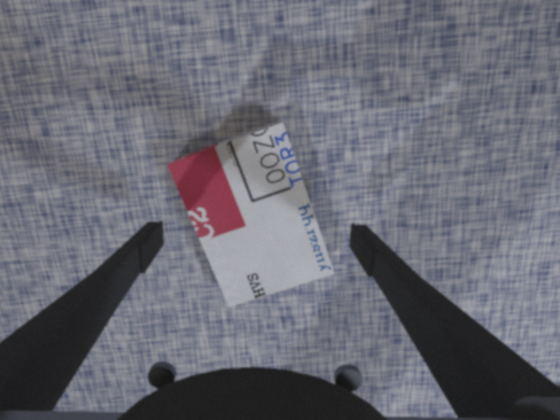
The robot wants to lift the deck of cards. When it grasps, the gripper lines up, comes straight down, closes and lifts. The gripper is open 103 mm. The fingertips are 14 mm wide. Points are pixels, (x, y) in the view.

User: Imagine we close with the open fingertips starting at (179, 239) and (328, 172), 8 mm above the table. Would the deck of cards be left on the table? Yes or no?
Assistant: No
